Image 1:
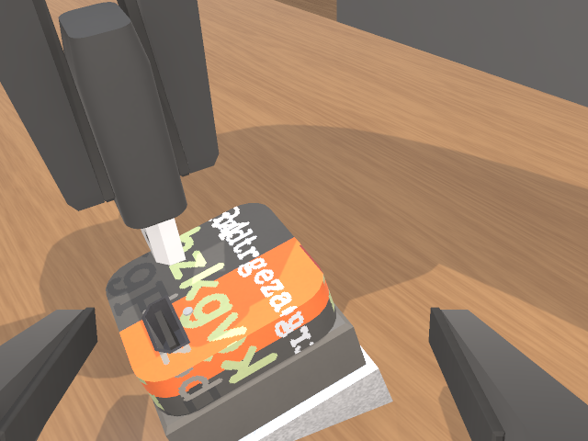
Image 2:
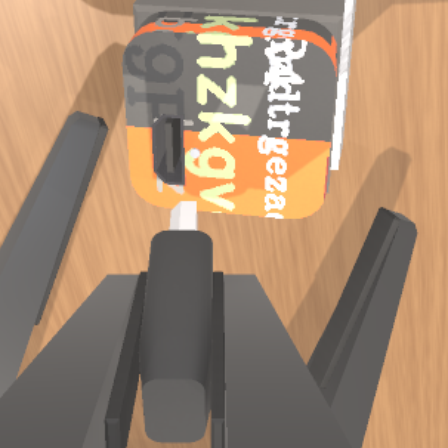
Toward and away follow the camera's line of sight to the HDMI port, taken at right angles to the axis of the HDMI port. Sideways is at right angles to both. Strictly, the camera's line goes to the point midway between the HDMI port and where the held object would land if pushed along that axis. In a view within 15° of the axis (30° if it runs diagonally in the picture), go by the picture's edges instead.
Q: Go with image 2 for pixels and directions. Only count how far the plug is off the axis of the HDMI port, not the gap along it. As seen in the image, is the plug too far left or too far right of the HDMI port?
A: Too far right
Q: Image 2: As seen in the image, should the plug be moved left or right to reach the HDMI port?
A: Left
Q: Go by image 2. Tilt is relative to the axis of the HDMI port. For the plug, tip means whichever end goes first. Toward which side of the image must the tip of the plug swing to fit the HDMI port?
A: Right
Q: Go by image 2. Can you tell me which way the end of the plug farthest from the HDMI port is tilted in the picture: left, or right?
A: Right
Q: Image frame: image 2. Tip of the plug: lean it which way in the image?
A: Right
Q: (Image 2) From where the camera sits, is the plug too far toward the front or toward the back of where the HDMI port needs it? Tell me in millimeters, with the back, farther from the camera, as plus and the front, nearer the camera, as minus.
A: +2 mm
